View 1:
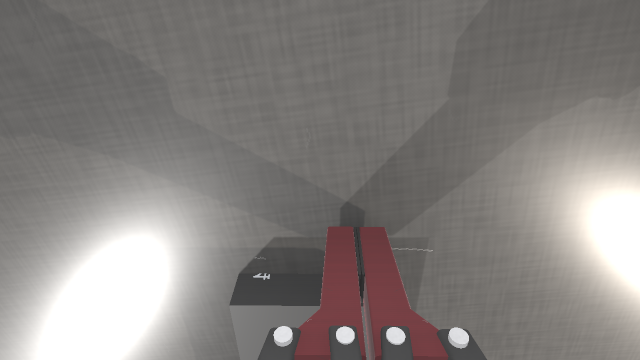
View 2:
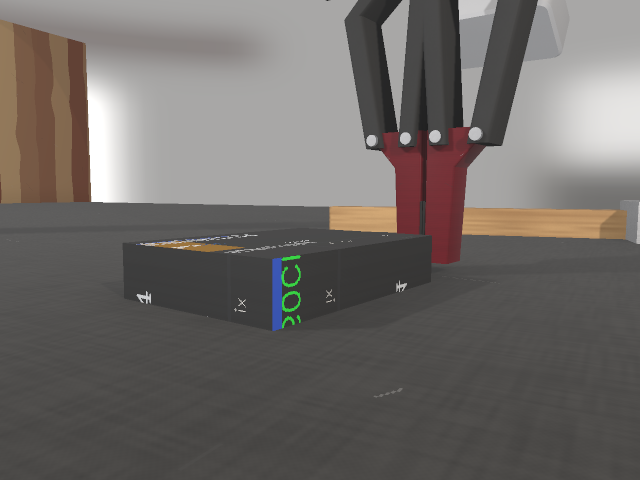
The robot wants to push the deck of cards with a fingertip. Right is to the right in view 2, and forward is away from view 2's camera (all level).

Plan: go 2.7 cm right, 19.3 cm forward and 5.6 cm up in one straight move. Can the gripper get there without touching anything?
Yes.
